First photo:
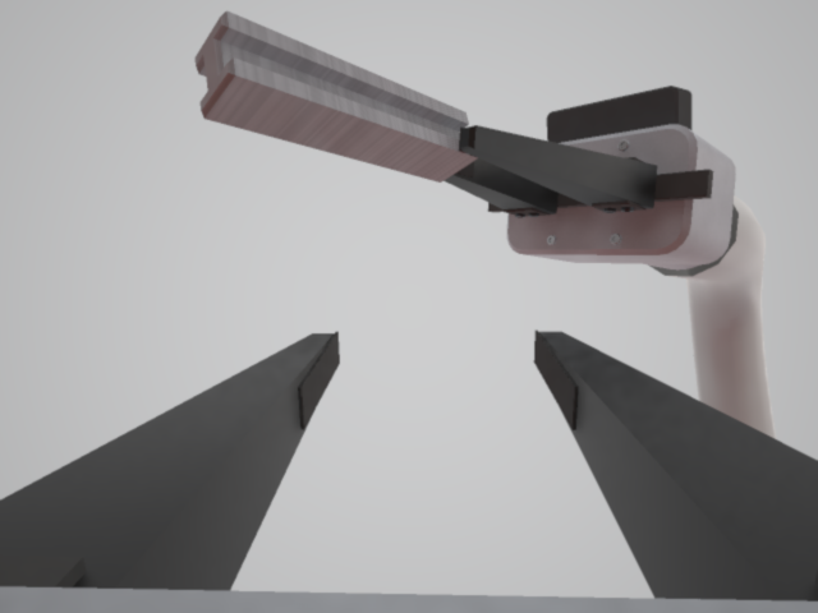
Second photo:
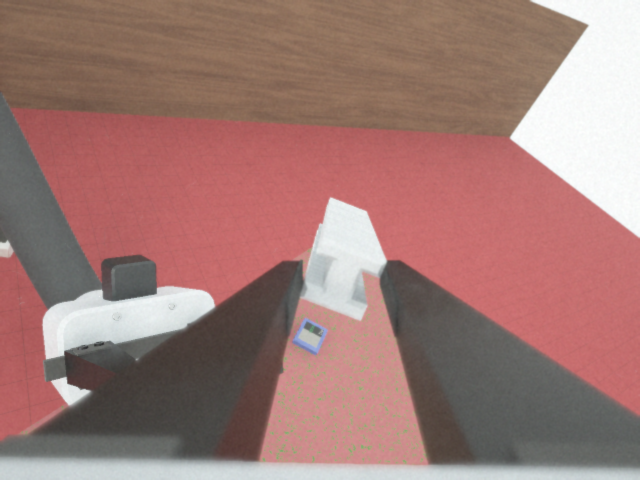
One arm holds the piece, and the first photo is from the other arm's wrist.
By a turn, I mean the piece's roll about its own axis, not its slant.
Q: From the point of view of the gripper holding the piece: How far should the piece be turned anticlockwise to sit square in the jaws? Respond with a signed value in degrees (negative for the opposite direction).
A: 22
